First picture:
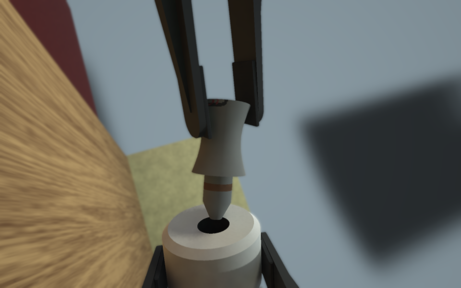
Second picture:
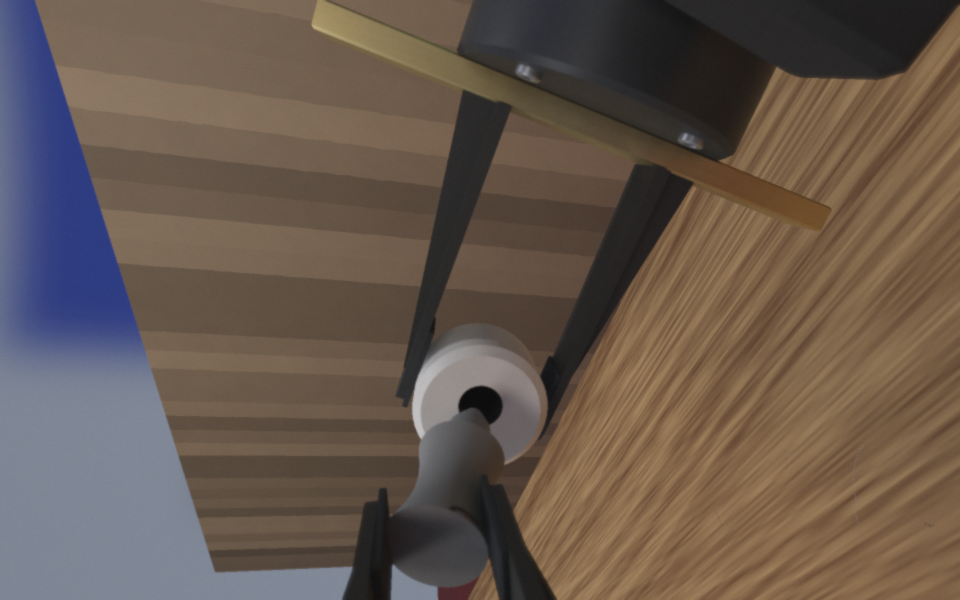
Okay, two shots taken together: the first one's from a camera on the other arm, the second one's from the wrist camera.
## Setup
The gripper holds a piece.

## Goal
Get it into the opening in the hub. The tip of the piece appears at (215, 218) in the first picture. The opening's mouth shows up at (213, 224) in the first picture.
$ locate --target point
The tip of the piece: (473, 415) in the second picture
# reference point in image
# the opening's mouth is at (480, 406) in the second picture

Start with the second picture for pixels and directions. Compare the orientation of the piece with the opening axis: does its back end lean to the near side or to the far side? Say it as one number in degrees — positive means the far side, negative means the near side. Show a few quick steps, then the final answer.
Tip at (473, 415)
30 mm back along its center line: (444, 514)
If it were straight, that would be at (480, 493)
The difference has a component of 19.7 px to the far side
At about 5.06 px/mm, that's 19.7 / 5.06 = 3.9 mm
Its back end leans asin(3.9 / 30) = 7° that way, so its tip points to the near side
=> +7
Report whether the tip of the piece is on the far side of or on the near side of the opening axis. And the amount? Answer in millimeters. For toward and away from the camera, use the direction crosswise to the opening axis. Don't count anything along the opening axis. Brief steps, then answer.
The second picture: tip at (473, 415), opening at (480, 406)
The first picture: tip at (215, 218), opening at (213, 224)
Let g be the gap along the axis, d the offset away from the second picture's camera, and s the offset to the right in the second picture
s ≈ -1.7 mm
In the second picture it looks 1.7 mm out along the axis: 0.43 g + 0.9 d + 0.01 s = 1.7
In the first picture it looks 1.9 mm out along the axis: 0.86 g + 0.45 d - 0.23 s = 1.9
Solving: g = 1.0 mm, d = 1.4 mm
=> 1.4 mm to the far side
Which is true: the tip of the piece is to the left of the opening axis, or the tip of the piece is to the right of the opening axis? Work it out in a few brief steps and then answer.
Tip at (473, 415), opening at (480, 406)
Gap along the axis ≈ 1.0 mm
Pushed straight in, it lands at (473, 413)
Its miss has a component of 7.6 px left
Scale that way ≈ 4.37 px/mm
Offset = 7.6 / 4.37 = 1.7 mm
=> Left
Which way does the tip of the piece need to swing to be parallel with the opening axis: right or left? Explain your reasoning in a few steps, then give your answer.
Tip at (473, 415)
30 mm back along its center line: (444, 514)
If it were straight, that would be at (480, 493)
The difference has a component of 39.0 px left
At about 5.78 px/mm, that's 39.0 / 5.78 = 6.7 mm
Its back end leans asin(6.7 / 30) = 13° that way, so its tip points right
=> Left
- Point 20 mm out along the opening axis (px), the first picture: (208, 164)
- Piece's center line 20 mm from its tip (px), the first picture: (219, 156)
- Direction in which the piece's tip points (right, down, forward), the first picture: [-0.07, 1.00, -0.01]
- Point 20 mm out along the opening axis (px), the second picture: (486, 451)
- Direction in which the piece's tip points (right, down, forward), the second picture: [0.16, -0.38, 0.91]
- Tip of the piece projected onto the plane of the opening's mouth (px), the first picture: (215, 220)
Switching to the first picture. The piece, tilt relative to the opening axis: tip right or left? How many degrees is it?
8 degrees left
